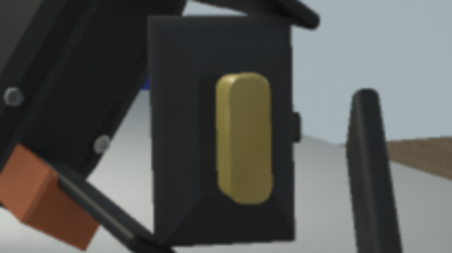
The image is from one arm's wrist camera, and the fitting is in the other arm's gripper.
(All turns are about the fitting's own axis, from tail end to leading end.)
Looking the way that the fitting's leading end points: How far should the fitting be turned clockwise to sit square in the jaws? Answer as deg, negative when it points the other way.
-31
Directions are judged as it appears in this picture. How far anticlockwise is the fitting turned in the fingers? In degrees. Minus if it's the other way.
+31
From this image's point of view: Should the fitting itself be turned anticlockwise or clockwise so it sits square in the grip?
clockwise
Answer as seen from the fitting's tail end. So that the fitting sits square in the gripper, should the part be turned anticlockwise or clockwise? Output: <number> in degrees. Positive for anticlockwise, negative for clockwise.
+31
